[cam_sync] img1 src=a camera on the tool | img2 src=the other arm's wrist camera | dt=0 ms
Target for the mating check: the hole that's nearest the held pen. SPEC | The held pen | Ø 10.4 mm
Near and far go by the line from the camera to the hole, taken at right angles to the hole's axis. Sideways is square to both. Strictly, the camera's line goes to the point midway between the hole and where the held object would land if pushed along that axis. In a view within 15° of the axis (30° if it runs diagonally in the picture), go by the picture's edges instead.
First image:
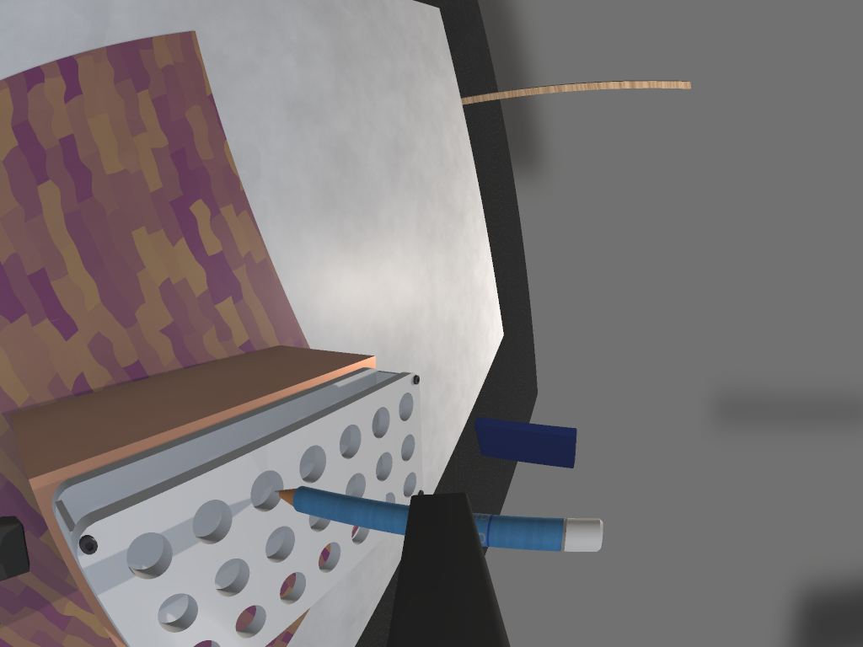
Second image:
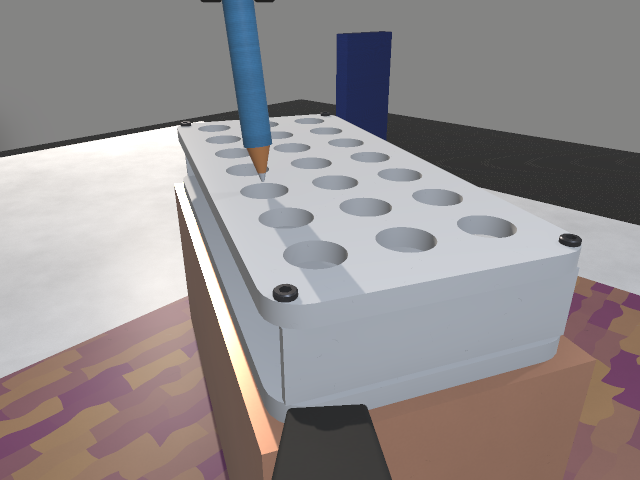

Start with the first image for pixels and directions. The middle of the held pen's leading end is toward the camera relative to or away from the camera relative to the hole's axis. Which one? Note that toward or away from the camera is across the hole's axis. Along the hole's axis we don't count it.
away
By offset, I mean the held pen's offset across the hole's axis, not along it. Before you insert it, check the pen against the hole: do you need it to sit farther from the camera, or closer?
Closer
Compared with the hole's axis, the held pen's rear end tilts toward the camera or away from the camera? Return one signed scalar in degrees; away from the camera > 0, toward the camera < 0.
3
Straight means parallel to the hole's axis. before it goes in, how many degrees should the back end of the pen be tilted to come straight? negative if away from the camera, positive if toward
+3°
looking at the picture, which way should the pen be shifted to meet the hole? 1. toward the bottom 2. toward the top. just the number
1
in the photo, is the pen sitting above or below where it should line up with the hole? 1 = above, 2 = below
1
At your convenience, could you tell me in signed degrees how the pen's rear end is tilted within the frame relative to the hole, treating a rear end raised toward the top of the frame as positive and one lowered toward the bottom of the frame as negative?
+7°
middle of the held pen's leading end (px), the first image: [275, 492]
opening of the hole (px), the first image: [267, 491]
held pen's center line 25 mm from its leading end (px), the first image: [325, 504]
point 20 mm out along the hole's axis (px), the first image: [303, 507]
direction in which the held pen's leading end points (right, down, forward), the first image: [-0.94, 0.03, 0.34]
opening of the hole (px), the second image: [264, 190]
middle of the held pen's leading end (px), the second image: [263, 181]
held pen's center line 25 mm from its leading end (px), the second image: [253, 112]
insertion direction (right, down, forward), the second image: [0.00, 0.91, 0.42]
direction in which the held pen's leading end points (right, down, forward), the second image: [0.10, 0.94, 0.33]
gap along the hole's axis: 3.1 mm
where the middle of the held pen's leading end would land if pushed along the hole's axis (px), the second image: [263, 189]
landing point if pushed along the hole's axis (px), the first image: [270, 489]
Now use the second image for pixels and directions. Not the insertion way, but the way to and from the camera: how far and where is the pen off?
1.3 mm too far from the camera
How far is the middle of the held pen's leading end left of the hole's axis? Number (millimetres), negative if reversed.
0.4
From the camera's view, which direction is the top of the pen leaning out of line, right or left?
Left
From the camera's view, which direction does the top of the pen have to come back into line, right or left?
Right
